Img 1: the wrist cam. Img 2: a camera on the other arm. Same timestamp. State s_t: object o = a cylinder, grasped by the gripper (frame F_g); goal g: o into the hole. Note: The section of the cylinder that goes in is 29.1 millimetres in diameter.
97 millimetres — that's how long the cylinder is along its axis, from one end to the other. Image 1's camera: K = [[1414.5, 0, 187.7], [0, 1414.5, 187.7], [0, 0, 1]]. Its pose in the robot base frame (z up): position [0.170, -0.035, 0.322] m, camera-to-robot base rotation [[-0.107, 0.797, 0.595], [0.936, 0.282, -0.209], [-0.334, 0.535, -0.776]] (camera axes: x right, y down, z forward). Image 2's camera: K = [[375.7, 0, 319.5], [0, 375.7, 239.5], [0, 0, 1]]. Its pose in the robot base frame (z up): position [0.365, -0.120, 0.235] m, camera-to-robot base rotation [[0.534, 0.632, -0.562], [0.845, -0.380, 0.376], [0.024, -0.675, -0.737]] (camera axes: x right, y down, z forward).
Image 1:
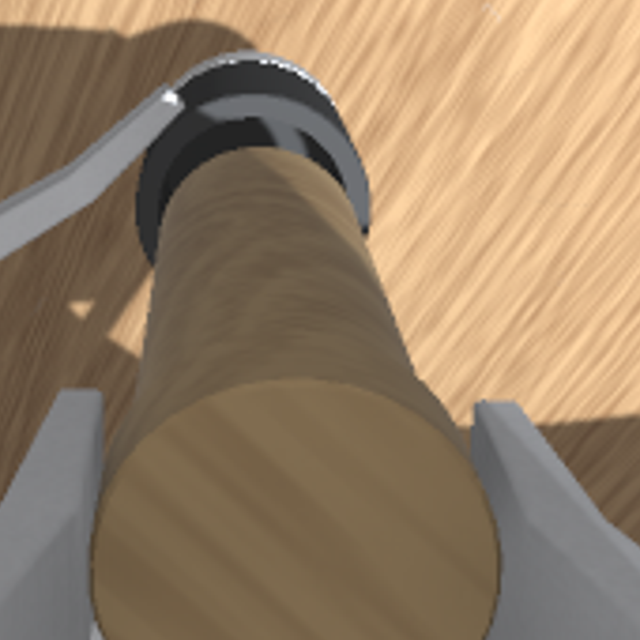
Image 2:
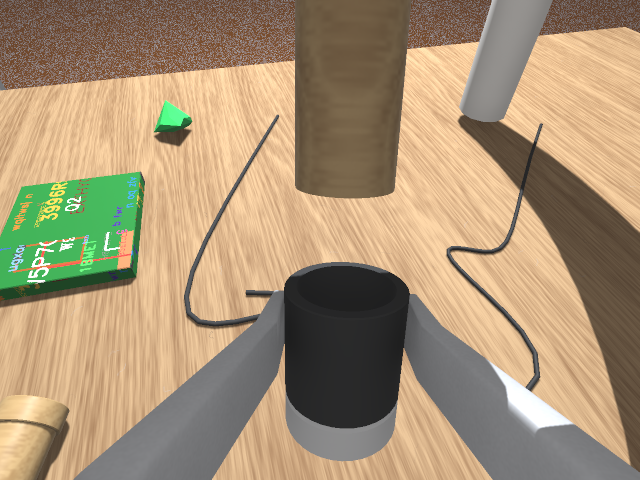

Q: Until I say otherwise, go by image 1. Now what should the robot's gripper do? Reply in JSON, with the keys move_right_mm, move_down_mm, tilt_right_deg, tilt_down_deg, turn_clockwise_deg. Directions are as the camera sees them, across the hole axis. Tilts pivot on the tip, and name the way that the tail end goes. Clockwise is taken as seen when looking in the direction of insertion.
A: {"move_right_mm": -0.1, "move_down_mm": 2.8, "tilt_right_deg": 0, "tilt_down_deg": 0, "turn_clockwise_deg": 0}

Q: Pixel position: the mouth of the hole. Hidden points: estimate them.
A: (253, 210)

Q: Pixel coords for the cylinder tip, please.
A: (259, 245)

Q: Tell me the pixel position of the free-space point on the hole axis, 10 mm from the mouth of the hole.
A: (254, 226)

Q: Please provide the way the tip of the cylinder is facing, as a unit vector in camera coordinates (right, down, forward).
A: [0.02, -0.23, 0.97]

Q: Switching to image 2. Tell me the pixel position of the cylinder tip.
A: (344, 186)

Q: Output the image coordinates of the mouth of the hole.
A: (346, 285)

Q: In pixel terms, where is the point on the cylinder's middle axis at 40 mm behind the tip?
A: (351, 34)

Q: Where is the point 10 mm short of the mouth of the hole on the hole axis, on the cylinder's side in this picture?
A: (347, 256)

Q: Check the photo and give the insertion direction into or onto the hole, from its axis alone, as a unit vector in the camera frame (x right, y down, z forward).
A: [-0.02, 0.94, 0.34]

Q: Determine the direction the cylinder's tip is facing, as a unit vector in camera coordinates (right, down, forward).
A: [-0.02, 0.94, 0.34]

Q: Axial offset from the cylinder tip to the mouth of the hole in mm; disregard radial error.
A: 31.3 mm

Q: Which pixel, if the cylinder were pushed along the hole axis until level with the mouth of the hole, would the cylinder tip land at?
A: (340, 282)

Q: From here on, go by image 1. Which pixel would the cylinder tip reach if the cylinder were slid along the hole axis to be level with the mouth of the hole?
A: (253, 194)

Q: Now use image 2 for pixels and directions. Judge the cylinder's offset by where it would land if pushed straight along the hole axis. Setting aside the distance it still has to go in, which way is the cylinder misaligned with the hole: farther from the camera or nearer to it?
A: Farther

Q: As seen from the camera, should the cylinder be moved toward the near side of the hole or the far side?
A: near
